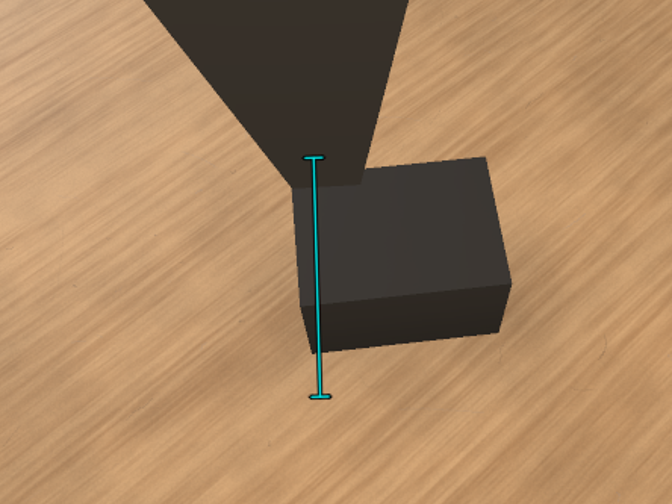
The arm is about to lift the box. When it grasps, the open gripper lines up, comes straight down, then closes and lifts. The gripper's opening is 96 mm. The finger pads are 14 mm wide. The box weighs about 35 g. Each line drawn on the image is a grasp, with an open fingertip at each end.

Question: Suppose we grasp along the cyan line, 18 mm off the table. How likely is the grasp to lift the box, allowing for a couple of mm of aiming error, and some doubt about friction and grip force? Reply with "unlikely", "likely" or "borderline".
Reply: likely
